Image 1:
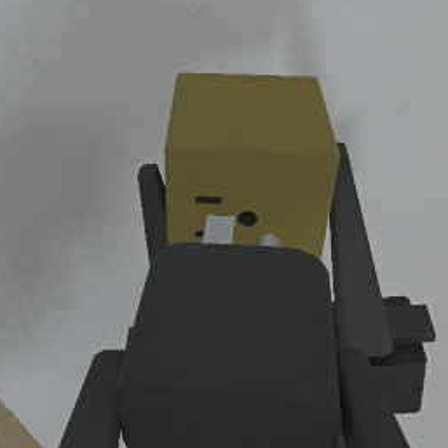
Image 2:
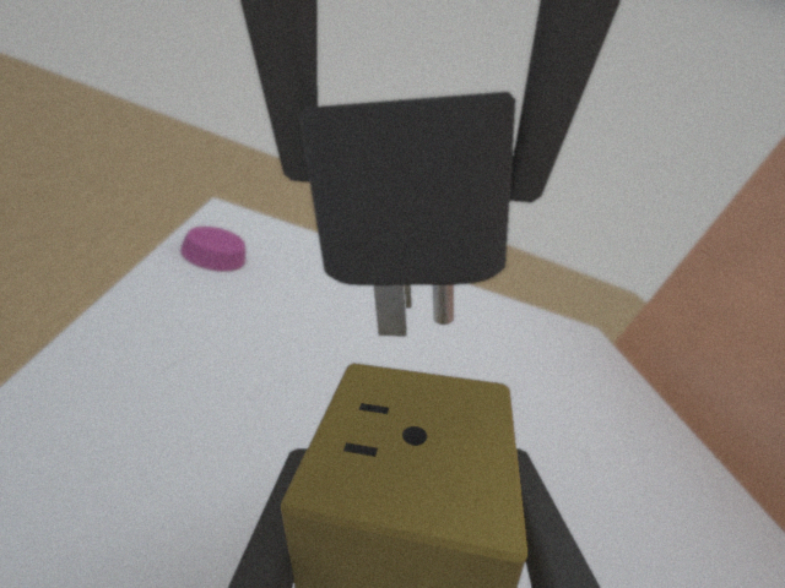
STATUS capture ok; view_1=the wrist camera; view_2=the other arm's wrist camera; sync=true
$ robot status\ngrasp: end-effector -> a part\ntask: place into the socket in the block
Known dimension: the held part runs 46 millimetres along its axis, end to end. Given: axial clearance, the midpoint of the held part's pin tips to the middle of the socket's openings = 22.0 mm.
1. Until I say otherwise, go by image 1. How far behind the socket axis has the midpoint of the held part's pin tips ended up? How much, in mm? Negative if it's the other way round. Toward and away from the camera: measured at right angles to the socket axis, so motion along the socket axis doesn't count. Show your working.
Image 1: tip at [244, 238], socket at [226, 218]
Image 2: tip at [418, 321], socket at [389, 431]
Let g be the gap along the axis, d the offset away from image 1's camera, and s the offset to the right in image 1
s ≈ 4.4 mm
In image 1 it looks 4.7 mm out along the axis: 0.67 g + 0.74 d - 0.02 s = 4.7
In image 2 it looks 24.4 mm out along the axis: 0.69 g - 0.72 d - 0.09 s = 24.4
Solving: g = 22.0 mm, d = -13.4 mm
Final answer: -13.4
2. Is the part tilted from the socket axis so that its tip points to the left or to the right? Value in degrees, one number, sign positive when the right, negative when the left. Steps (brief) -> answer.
Tip at [244, 238]
30 mm back along its center line: [233, 351]
If it were straight, that would be at [248, 352]
The difference has a component of 14.7 px to the left
At about 5.33 px/mm, that's 14.7 / 5.33 = 2.8 mm
Its tail end leans asin(2.8 / 30) = 5° that way, so its tip points to the right
Final answer: 5
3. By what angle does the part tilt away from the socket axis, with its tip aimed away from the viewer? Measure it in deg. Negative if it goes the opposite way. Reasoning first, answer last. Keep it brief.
If it were straight, the part would be seen about 44° from end-on
It's seen about 44° from end-on
Its tail end leans 44 - 44 = 0°
Final answer: 0
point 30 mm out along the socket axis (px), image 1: [226, 305]
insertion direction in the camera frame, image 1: [0.02, -0.55, 0.84]
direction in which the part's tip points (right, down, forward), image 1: [0.11, -0.54, 0.83]
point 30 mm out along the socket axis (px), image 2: [391, 319]
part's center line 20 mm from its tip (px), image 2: [414, 239]
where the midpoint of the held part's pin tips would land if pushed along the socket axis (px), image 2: [414, 393]
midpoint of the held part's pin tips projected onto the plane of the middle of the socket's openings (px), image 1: [242, 179]
